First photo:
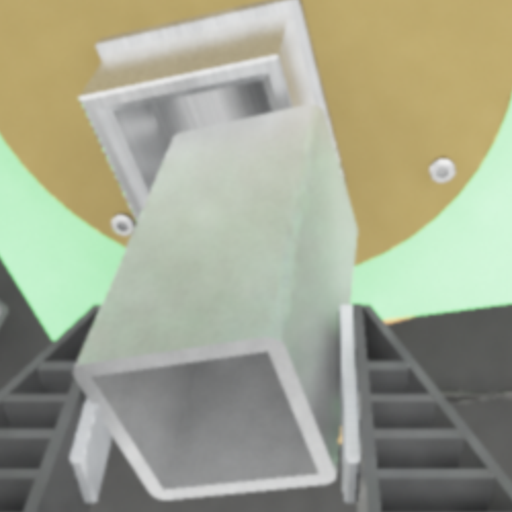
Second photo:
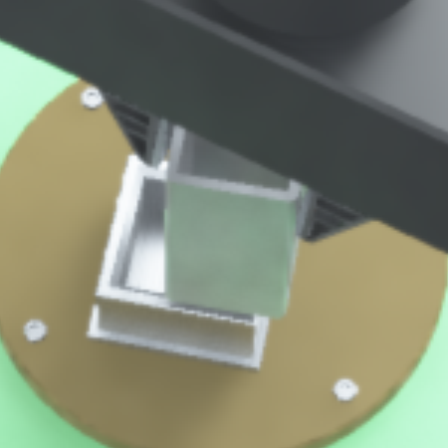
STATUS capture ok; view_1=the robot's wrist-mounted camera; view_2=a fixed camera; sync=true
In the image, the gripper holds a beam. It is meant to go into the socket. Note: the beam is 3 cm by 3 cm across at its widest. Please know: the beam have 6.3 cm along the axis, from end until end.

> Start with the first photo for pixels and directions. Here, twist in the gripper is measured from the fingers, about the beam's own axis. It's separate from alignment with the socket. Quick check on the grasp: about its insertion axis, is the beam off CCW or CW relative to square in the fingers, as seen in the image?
CCW
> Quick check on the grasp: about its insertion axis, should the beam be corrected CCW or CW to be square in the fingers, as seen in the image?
CW
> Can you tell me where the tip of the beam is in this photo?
[267, 188]
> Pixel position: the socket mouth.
[210, 171]
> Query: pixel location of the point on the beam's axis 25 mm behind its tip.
[249, 265]
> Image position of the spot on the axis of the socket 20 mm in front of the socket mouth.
[190, 229]
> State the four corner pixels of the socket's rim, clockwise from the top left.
[109, 116], [261, 84], [302, 222], [167, 244]
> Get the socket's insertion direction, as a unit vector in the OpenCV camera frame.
[0.09, -0.69, 0.72]
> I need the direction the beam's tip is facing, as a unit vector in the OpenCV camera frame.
[0.09, -0.69, 0.72]
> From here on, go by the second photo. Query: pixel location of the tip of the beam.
[234, 255]
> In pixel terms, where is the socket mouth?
[191, 237]
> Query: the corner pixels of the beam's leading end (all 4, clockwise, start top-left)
[184, 191], [304, 210], [284, 320], [162, 299]
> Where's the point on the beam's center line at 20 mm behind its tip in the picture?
[236, 218]
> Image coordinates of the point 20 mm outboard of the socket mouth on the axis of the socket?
[192, 201]
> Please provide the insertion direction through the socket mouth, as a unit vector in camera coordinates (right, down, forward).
[0.01, 0.43, 0.90]
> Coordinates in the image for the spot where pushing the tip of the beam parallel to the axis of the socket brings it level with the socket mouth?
[233, 260]
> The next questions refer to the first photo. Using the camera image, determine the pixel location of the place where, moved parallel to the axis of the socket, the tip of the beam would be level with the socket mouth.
[269, 179]
